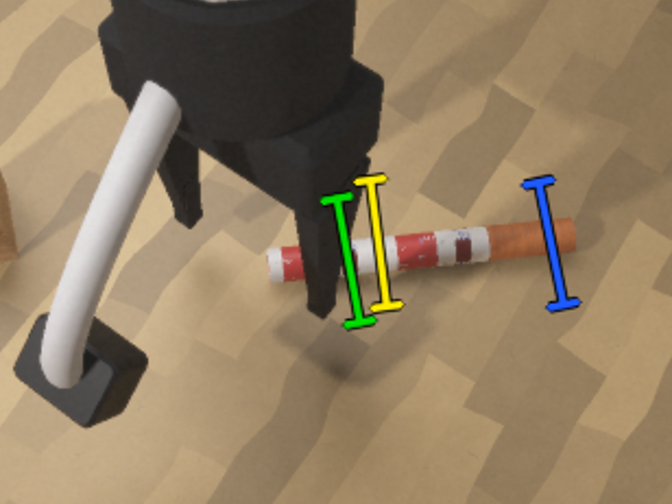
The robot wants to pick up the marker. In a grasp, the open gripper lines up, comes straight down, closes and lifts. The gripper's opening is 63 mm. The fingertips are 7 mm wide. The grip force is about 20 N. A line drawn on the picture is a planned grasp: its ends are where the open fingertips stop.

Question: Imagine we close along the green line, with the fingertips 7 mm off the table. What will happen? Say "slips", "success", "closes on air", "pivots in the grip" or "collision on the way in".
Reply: success
